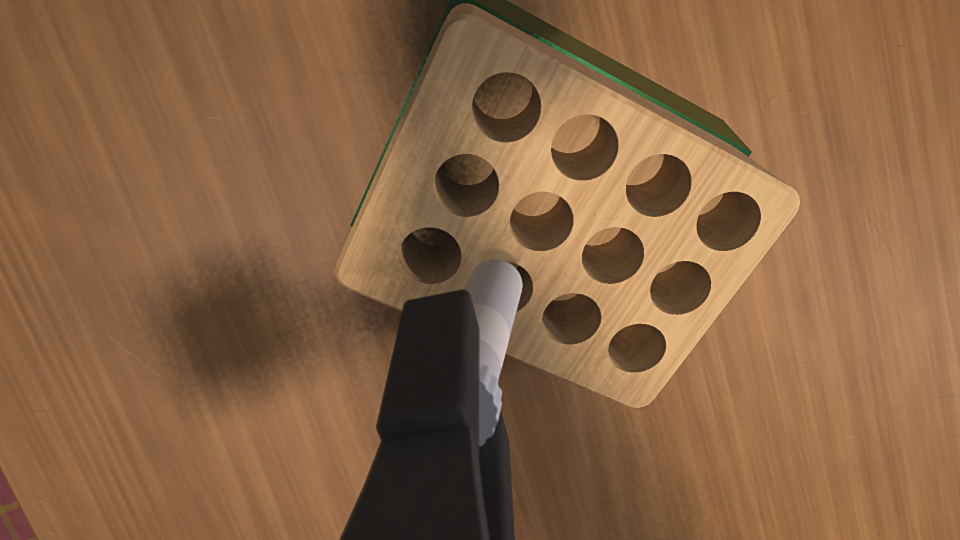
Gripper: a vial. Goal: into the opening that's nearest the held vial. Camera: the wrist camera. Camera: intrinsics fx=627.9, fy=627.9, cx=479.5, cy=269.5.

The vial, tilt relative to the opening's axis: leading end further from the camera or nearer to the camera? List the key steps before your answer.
Leading end at [496, 282]
20 mm back along its center line: [485, 312]
If it were straight, that would be at [498, 319]
The difference has a component of 7.2 px nearer to the camera
At about 3.53 px/mm, that's 7.2 / 3.53 = 2.0 mm
Its back end leans asin(2.0 / 20) = 6° that way, so its leading end points further from the camera
So: further

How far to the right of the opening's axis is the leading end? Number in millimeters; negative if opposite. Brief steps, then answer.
Leading end at [496, 282], opening at [502, 288]
Gap along the axis ≈ 10.0 mm
Pushed straight in, it lands at [495, 267]
Its miss has a component of 5.8 px to the left
Scale that way ≈ 3.43 px/mm
Offset = 5.8 / 3.43 = 1.7 mm
So: -1.7

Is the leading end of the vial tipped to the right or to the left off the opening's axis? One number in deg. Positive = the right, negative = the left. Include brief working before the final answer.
Leading end at [496, 282]
20 mm back along its center line: [485, 312]
If it were straight, that would be at [498, 319]
The difference has a component of 13.1 px to the left
At about 4.07 px/mm, that's 13.1 / 4.07 = 3.2 mm
Its back end leans asin(3.2 / 20) = 9° that way, so its leading end points to the right
So: 9

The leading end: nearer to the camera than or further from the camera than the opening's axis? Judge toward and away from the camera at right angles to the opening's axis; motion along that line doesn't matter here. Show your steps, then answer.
Leading end at [496, 282], opening at [502, 288]
Gap along the axis ≈ 10.0 mm
Pushed straight in, it lands at [495, 267]
Its miss has a component of 21.9 px nearer to the camera
Scale that way ≈ 3.07 px/mm
Offset = 21.9 / 3.07 = 7.1 mm
So: nearer

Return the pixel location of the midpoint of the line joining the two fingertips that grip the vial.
[459, 376]

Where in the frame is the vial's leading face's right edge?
[520, 282]

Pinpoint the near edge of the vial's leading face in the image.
[495, 260]

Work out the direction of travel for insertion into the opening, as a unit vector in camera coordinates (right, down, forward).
[-0.01, -0.44, 0.90]

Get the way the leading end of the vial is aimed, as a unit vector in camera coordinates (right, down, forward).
[0.16, -0.35, 0.92]
